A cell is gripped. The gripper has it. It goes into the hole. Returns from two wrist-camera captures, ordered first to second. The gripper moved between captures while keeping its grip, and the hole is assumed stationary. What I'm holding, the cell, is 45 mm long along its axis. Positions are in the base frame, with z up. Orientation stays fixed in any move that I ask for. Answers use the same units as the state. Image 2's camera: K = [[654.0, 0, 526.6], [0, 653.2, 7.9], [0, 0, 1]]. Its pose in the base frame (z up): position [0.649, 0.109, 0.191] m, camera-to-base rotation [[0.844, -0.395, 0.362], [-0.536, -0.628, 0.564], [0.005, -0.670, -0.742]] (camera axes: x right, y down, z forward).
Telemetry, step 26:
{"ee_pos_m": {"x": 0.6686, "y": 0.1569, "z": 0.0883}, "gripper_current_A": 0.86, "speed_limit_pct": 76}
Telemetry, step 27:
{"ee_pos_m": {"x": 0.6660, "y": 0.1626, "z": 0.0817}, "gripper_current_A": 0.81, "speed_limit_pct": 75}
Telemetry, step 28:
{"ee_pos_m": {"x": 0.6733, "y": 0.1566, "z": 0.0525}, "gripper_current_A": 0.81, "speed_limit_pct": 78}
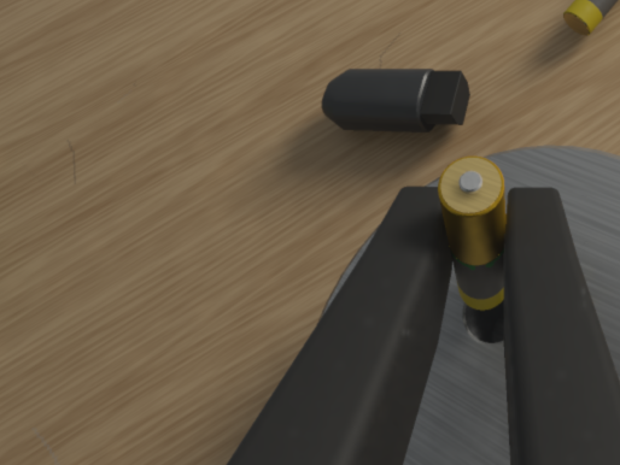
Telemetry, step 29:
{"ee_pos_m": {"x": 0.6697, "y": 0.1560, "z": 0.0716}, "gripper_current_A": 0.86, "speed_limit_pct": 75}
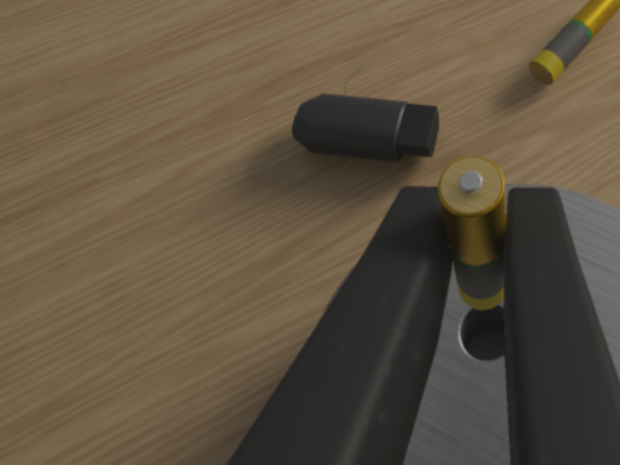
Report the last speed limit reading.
75%
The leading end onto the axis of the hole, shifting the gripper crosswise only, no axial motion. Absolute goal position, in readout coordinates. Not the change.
{"x": 0.6681, "y": 0.1534, "z": 0.0716}
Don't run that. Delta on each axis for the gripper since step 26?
{"x": 0.0011, "y": -0.0009, "z": -0.0167}
